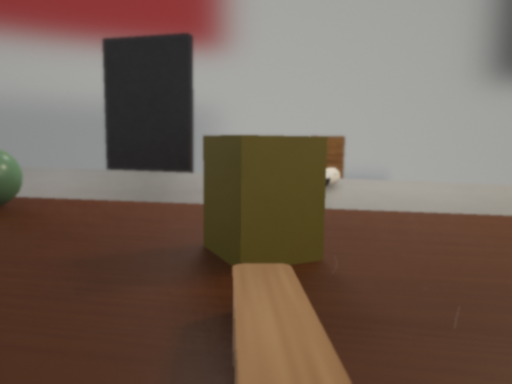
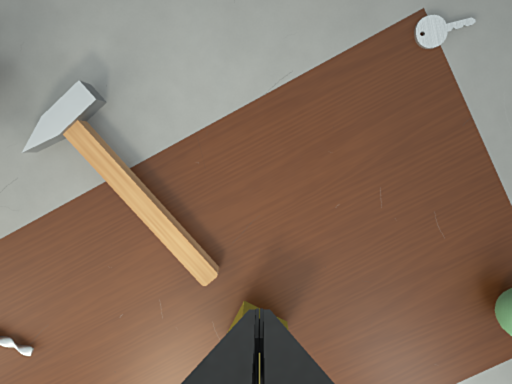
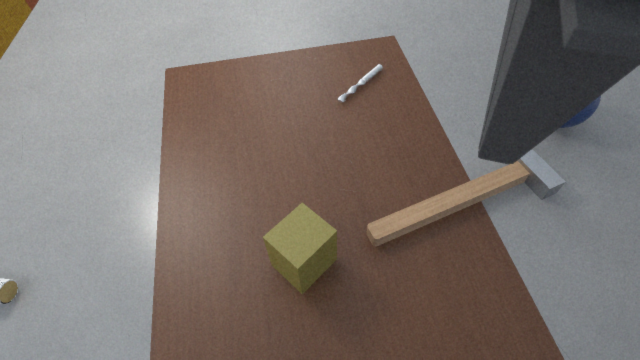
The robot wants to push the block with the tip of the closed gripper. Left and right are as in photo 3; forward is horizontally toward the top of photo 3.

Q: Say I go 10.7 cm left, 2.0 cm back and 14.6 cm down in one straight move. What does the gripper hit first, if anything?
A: Nothing
